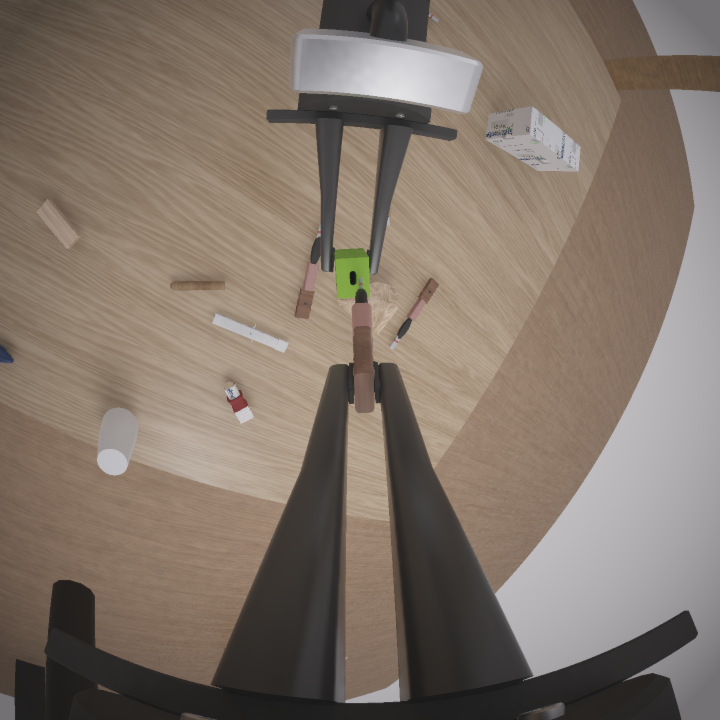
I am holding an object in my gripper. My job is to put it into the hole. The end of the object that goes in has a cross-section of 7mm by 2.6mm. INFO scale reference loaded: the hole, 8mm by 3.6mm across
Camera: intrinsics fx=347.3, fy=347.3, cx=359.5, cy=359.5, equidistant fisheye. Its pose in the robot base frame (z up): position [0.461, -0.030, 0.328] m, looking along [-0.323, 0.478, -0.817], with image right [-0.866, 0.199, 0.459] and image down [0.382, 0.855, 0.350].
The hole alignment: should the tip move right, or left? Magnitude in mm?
left, 3 mm

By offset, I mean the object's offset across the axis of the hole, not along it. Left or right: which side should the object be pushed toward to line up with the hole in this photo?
left

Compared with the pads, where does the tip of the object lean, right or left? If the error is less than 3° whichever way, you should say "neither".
neither

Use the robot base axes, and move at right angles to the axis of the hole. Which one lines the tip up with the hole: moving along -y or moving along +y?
-y

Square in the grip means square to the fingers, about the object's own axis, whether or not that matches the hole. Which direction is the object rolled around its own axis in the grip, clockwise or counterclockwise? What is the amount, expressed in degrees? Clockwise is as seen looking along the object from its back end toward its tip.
0°

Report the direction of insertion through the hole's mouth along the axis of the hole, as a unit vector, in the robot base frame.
[-0.38, 0.00, -0.92]

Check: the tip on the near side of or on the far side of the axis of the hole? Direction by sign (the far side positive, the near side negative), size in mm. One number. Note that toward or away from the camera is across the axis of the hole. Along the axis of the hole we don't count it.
4

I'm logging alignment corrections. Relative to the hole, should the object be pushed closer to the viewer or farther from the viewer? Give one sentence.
It should be pushed closer to the viewer.

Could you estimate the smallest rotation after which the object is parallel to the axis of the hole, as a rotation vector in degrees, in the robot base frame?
[2, -5, -1]

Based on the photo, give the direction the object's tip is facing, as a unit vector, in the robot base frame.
[-0.47, -0.03, -0.88]

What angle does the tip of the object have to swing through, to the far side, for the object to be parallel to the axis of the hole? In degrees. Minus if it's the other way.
1

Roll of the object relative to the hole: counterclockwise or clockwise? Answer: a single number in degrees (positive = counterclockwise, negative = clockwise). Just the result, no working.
0

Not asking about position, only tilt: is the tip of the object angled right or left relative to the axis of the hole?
right

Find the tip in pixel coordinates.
(360, 283)

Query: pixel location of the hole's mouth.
(353, 278)

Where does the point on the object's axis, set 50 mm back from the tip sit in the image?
(362, 322)

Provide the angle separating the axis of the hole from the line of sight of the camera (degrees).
15°

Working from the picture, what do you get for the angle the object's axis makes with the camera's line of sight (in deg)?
18°

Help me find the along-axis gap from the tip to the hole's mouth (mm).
0 mm

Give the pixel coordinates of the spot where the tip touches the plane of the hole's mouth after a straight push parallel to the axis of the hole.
(360, 283)

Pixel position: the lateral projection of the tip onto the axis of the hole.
(353, 278)

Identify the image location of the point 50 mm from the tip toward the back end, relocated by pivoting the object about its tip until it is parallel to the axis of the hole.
(373, 316)
